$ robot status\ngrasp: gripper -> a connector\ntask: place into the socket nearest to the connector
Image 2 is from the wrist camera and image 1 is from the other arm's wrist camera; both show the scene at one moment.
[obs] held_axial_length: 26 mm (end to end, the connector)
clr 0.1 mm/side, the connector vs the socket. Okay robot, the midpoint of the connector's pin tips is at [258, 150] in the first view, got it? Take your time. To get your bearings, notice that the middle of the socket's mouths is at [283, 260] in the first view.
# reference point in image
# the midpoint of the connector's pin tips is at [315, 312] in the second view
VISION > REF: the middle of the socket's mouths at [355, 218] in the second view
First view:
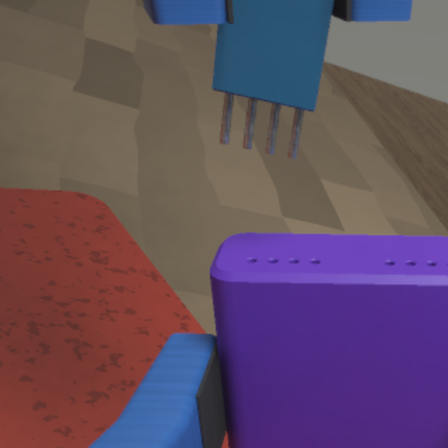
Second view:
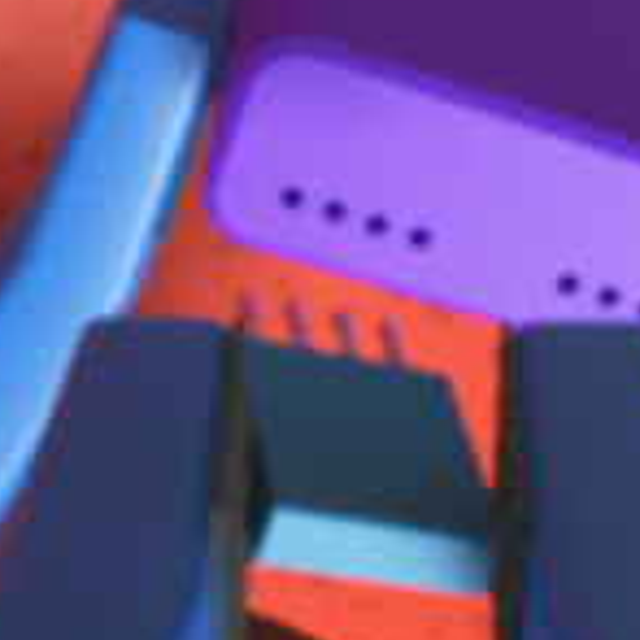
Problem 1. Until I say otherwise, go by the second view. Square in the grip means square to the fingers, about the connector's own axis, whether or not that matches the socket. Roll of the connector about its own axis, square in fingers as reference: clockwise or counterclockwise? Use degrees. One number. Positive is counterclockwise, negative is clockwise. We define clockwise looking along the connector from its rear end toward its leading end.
-18.8

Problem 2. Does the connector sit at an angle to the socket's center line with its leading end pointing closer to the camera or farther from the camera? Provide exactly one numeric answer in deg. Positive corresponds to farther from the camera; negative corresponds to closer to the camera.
-3.2

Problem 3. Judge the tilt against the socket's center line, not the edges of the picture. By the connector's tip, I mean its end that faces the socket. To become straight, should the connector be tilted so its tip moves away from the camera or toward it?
It should be tilted so its tip moves away from the camera.

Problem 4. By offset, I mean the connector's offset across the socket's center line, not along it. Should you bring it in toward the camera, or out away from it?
Out away from it

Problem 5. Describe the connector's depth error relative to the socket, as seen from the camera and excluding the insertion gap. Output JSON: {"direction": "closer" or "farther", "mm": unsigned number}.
{"direction": "closer", "mm": 2.0}

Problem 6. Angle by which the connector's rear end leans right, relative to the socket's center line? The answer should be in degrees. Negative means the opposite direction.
10.4

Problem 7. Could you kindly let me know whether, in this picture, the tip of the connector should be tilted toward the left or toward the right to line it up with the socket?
The tip should be tilted toward the right.

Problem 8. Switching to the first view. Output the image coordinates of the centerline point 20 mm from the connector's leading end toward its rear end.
[277, 10]

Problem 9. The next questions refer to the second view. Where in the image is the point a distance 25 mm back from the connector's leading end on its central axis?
[378, 541]

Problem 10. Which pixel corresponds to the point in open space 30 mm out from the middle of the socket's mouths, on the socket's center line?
[350, 432]

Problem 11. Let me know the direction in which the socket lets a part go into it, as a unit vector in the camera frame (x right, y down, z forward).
[0.00, -0.51, 0.86]

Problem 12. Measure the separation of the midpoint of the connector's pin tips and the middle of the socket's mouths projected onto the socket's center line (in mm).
18.1 mm

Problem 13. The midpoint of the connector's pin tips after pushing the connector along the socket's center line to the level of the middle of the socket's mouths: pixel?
[321, 193]

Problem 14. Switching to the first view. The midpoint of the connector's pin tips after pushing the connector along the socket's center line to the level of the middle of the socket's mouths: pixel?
[264, 257]

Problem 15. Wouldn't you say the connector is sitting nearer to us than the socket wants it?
No

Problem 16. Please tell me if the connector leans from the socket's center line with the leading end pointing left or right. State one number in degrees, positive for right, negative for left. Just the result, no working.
-10.8

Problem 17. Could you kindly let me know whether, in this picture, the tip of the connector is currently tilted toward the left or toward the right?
The tip is tilted toward the left.
